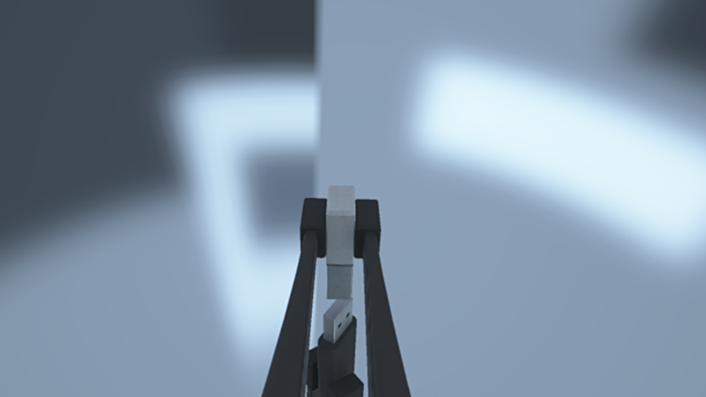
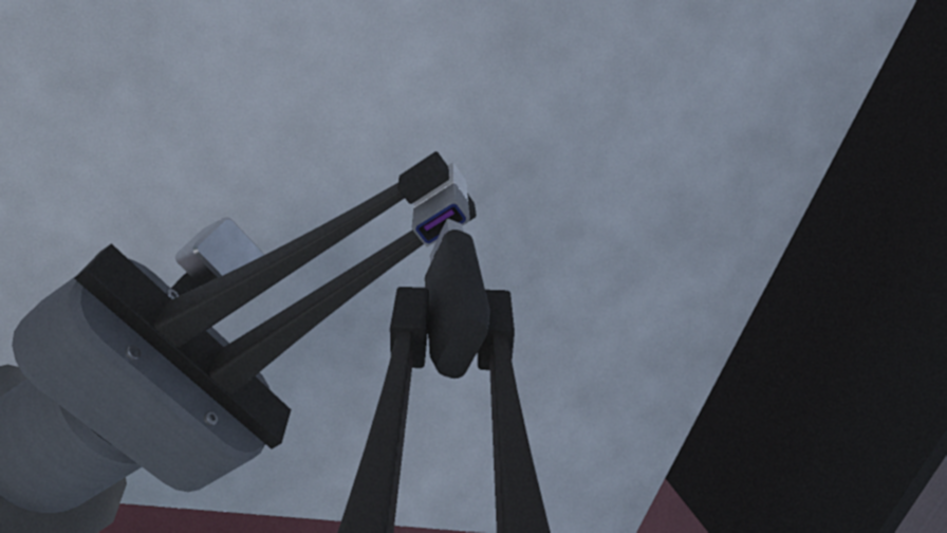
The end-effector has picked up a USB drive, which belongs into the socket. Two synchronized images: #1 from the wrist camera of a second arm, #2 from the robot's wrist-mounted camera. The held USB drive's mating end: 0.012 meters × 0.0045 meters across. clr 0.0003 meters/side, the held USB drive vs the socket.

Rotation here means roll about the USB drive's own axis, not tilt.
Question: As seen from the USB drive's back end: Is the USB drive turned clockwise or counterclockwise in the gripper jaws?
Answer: clockwise
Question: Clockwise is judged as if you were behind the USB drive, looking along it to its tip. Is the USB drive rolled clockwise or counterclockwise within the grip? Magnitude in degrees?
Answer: 23° clockwise
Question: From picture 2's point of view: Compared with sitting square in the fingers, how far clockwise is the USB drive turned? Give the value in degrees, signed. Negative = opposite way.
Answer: 23
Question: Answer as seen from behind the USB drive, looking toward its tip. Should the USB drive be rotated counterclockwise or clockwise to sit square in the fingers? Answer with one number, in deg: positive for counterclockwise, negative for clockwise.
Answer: 23
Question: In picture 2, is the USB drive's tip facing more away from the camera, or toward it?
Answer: away
